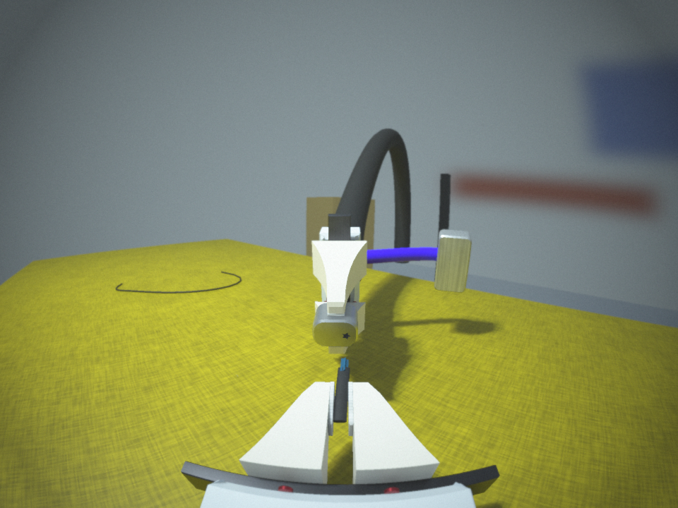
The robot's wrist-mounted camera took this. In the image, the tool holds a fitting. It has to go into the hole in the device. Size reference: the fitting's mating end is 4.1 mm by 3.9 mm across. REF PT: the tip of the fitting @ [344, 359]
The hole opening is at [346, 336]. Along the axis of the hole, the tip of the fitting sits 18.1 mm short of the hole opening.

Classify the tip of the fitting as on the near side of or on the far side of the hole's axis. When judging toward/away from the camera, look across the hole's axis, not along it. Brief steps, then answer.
Tip at [344, 359], hole at [346, 336]
Gap along the axis ≈ 18.1 mm
Pushed straight in, it lands at [345, 339]
Its miss has a component of 3.8 px to the far side
Scale that way ≈ 1.32 px/mm
Offset = 3.8 / 1.32 = 2.9 mm
Answer: far side
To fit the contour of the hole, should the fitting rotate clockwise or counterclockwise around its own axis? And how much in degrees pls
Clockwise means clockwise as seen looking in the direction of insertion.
Unclear from this view: somewhere between 14 deg clockwise and 29 deg counterclockwise. I'd look again from closer, or from another side.
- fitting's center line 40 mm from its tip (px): [339, 419]
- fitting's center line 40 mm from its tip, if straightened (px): [342, 419]
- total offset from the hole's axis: 2.9 mm
